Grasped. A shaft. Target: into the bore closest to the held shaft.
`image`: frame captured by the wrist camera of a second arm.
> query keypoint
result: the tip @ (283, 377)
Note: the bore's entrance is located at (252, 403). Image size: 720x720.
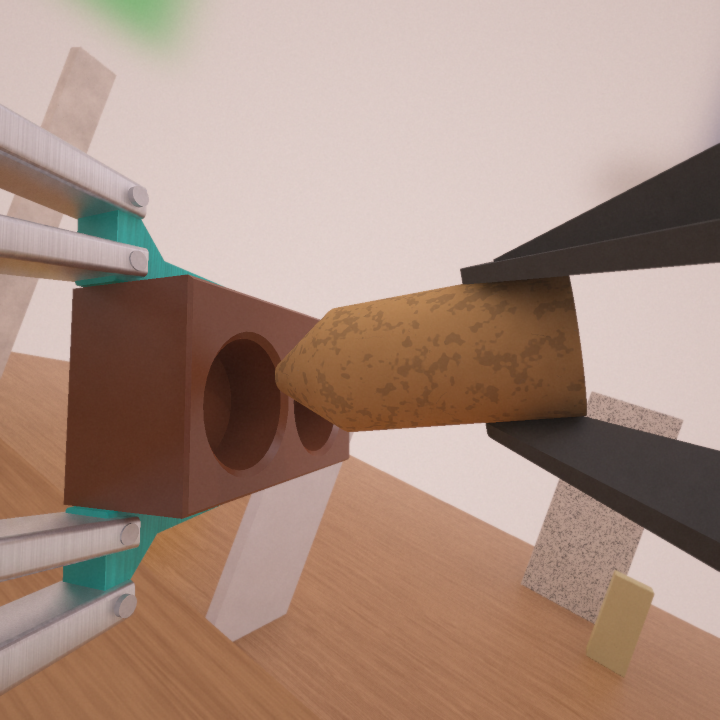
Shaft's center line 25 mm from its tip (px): (379, 365)
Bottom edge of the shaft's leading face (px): (284, 392)
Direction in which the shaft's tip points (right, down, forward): [-0.91, 0.12, 0.38]
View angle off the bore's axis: 56 degrees
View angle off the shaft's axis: 58 degrees
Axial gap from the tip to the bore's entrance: 10 mm
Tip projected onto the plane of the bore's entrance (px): (249, 378)
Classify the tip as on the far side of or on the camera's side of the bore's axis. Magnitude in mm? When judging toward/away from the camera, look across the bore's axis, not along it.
1 mm to the camera's side
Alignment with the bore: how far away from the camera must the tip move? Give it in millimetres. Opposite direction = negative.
1
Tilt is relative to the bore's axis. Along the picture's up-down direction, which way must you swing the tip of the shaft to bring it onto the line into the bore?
Upward
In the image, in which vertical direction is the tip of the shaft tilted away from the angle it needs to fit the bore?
Down
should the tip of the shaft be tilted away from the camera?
no
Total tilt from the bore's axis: 6 degrees
